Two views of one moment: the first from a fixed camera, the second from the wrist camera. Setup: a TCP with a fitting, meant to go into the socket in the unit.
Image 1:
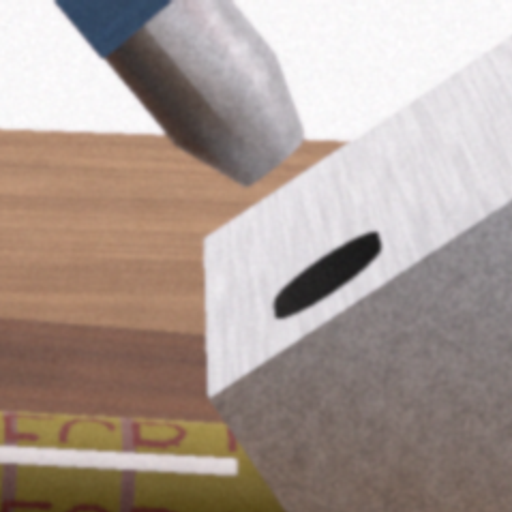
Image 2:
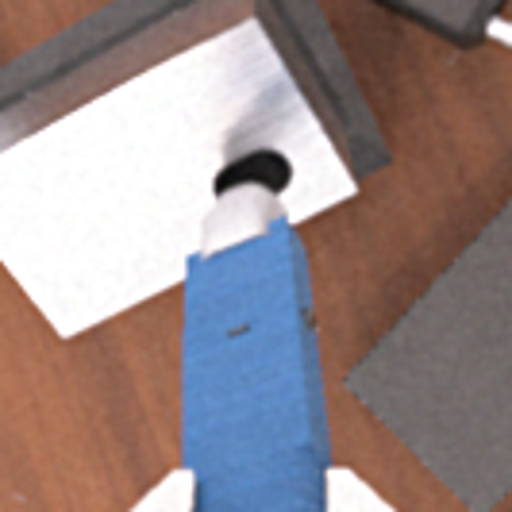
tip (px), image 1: [275, 158]
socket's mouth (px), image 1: [327, 274]
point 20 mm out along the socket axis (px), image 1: [165, 35]
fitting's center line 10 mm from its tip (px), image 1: [183, 46]
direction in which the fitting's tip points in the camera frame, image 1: [0.64, 0.75, 0.17]
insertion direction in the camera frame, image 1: [0.56, 0.80, 0.22]
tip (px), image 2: [242, 201]
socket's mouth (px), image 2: [252, 180]
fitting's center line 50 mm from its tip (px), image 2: [256, 434]
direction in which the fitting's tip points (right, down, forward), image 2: [-0.04, -0.62, 0.78]
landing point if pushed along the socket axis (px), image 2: [241, 176]
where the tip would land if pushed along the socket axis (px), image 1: [343, 260]

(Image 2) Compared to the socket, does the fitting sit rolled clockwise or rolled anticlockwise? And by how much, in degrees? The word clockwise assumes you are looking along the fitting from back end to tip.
clockwise, 4°

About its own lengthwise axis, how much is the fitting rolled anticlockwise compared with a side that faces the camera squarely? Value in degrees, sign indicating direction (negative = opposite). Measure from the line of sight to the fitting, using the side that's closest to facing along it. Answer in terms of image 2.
22

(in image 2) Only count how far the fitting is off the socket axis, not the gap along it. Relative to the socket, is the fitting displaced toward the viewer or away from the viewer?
Toward the viewer

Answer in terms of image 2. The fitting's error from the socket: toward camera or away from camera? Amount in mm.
Toward camera, 0.7 mm.

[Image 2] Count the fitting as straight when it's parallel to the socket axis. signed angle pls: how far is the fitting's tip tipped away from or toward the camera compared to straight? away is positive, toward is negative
-6°

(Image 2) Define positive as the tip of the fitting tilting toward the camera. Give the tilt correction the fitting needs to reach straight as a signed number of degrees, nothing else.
-6

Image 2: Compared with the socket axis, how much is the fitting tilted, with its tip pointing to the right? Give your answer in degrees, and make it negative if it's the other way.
-1

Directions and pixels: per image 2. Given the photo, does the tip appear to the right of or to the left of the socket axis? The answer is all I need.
left

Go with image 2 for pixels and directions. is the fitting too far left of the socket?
yes
